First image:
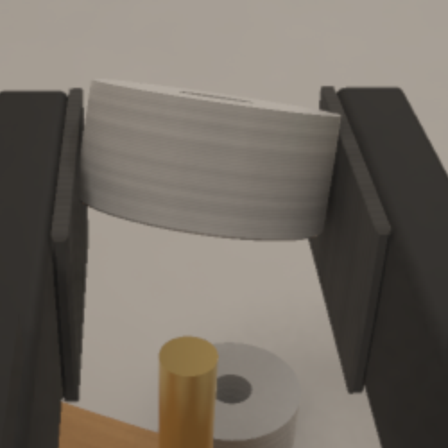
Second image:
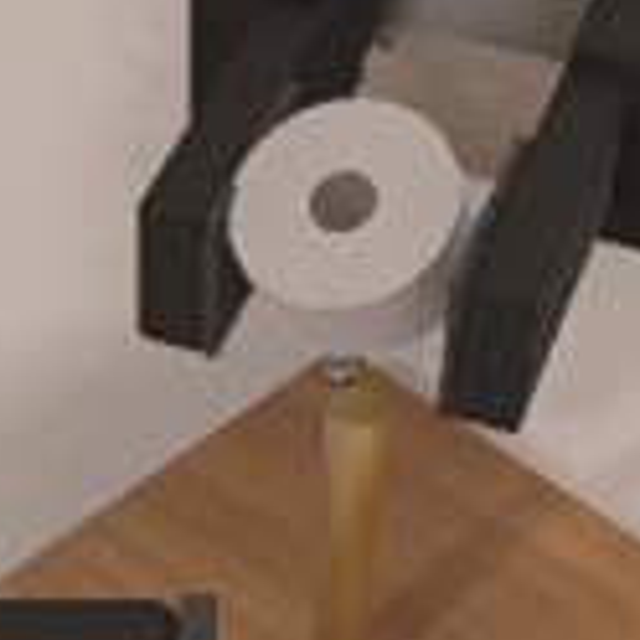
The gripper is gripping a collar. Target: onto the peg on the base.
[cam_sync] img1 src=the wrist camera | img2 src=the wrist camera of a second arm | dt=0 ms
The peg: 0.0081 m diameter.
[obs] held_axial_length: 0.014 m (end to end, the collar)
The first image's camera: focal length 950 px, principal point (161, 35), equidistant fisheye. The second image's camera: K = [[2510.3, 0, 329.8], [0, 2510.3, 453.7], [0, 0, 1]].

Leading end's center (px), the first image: (198, 212)
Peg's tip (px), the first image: (188, 355)
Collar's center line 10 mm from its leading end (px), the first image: (211, 130)
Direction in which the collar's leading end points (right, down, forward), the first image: [-0.15, 0.99, -0.02]
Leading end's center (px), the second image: (367, 254)
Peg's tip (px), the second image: (357, 406)
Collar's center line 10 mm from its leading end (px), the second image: (350, 217)
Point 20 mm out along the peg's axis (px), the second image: (365, 294)
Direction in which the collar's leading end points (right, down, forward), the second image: [0.23, 0.40, 0.88]
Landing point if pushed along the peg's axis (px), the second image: (357, 396)
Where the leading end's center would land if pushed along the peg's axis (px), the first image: (193, 364)
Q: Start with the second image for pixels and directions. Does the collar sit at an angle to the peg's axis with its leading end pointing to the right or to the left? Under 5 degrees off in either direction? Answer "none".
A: Right
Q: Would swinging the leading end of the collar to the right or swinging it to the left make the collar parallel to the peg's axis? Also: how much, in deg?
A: Left, 15 degrees
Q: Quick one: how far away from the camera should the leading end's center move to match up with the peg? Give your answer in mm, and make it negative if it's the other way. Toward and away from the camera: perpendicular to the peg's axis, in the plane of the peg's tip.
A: -1.9
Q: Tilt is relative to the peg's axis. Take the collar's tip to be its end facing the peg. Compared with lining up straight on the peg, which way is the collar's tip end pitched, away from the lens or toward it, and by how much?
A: Away from the lens, 22°
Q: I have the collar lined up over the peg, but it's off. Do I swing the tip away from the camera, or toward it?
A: Toward the camera.
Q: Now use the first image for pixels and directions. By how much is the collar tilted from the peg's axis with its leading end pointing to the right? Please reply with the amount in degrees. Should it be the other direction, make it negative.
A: -7
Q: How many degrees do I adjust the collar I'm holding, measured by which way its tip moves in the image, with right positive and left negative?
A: 7°
